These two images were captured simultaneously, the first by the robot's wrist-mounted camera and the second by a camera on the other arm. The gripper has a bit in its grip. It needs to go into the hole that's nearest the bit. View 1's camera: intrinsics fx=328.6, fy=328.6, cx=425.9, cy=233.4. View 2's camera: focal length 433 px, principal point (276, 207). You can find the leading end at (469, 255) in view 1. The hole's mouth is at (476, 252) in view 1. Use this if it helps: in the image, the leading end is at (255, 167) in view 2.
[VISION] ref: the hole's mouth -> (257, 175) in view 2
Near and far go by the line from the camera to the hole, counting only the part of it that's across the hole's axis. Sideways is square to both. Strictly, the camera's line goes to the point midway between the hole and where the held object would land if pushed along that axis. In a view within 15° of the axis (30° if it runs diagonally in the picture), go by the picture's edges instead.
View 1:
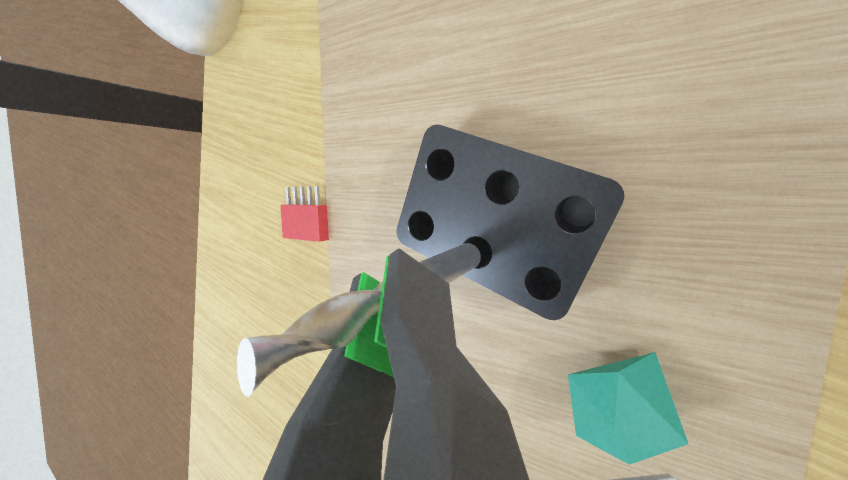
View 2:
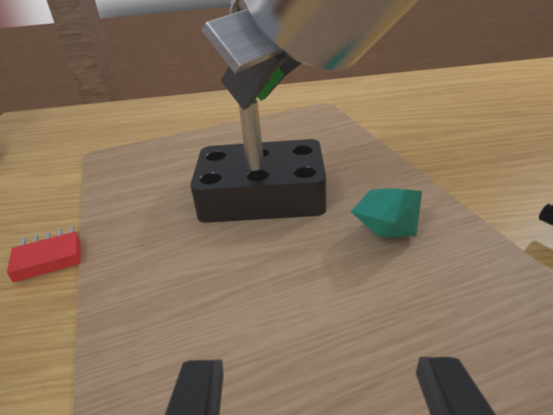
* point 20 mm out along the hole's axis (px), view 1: (459, 260)
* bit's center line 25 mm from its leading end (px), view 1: (445, 267)
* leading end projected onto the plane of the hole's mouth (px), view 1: (474, 253)
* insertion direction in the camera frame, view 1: [0.49, -0.13, 0.86]
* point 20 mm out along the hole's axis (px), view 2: (254, 149)
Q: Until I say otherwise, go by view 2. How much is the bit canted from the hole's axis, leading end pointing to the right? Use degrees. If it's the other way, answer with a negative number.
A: 0
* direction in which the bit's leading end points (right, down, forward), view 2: [0.07, 0.82, 0.57]
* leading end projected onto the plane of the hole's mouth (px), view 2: (256, 175)
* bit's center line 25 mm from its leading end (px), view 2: (251, 134)
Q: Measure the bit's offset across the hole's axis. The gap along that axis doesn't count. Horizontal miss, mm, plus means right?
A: -0.9 mm
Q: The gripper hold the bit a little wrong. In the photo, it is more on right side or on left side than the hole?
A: Left side
